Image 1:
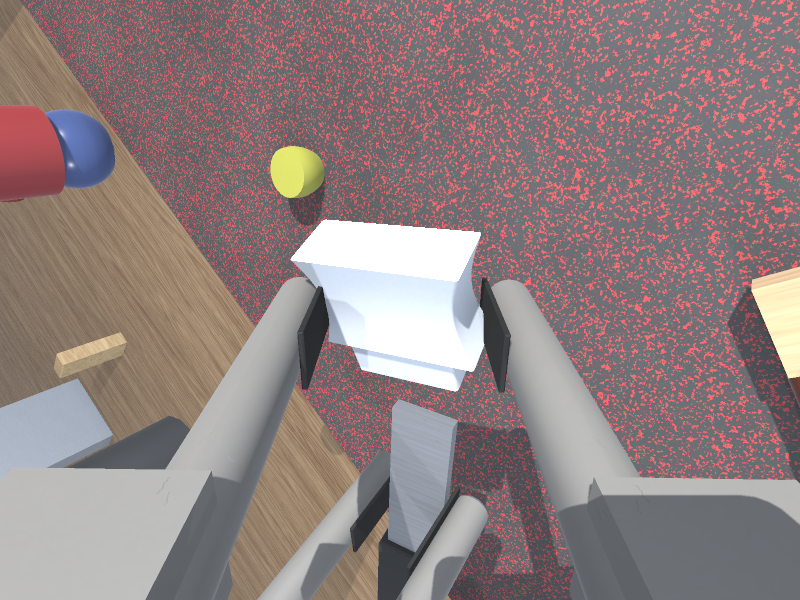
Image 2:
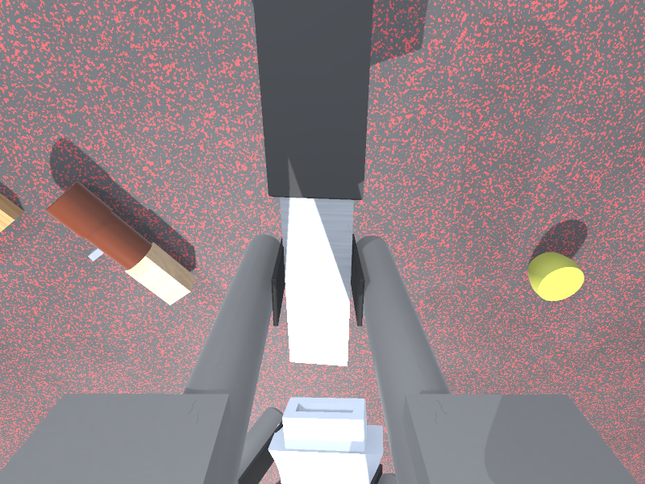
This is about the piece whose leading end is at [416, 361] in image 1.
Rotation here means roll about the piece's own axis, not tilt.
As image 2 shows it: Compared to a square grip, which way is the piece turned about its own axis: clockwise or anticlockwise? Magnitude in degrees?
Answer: 23 deg anticlockwise
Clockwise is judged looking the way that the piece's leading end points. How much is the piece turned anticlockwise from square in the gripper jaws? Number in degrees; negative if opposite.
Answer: -23
